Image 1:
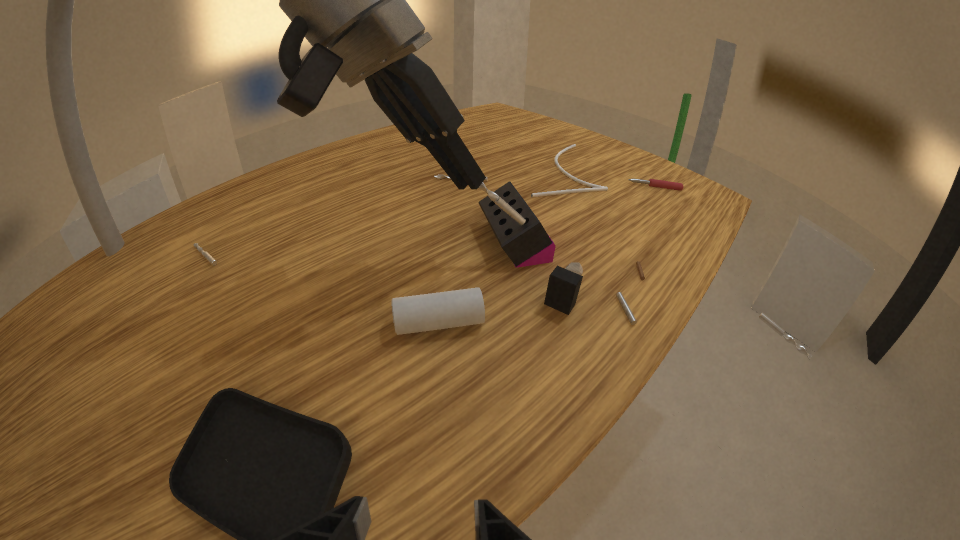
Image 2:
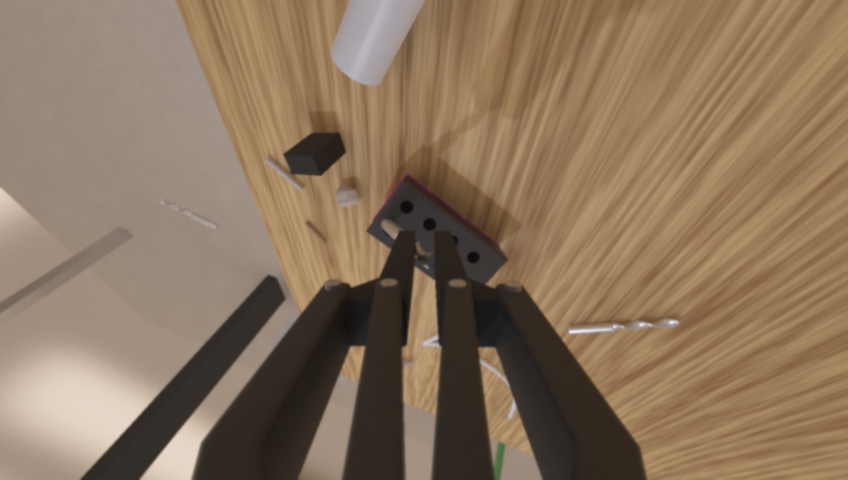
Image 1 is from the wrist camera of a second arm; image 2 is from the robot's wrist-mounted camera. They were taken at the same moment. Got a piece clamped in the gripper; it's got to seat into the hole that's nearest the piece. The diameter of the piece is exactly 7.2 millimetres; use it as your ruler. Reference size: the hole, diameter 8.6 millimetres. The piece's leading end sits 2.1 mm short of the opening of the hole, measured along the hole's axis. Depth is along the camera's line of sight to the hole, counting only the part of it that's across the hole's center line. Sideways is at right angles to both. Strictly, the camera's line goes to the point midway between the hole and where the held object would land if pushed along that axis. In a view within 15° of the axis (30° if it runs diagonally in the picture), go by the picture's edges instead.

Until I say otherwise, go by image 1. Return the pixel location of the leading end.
[523, 222]

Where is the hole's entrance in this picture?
[524, 221]

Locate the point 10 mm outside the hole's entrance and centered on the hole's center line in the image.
[520, 213]

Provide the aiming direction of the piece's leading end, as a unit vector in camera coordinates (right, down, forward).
[0.74, 0.57, 0.36]

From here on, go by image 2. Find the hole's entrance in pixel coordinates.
[389, 229]

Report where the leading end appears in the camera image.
[386, 224]

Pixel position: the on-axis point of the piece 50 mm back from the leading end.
[412, 245]

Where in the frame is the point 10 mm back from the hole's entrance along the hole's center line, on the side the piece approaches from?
[387, 233]

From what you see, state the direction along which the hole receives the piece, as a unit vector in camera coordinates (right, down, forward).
[0.01, -0.29, 0.96]

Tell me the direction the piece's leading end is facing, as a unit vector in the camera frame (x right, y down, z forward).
[-0.36, -0.25, 0.90]

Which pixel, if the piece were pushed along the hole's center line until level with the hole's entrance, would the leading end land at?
[386, 223]

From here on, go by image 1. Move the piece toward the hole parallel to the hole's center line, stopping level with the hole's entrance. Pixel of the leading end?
[524, 224]

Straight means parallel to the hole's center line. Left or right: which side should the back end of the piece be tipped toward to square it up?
Right

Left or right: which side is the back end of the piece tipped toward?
Left

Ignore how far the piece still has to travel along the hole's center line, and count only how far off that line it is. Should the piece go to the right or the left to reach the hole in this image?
The right

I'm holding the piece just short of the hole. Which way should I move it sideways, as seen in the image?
Right.

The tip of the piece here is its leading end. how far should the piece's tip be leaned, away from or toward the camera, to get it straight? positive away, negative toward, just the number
+16.6°

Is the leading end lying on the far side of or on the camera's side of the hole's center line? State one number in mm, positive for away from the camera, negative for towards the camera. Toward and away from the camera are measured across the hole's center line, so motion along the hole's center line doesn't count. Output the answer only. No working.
-4
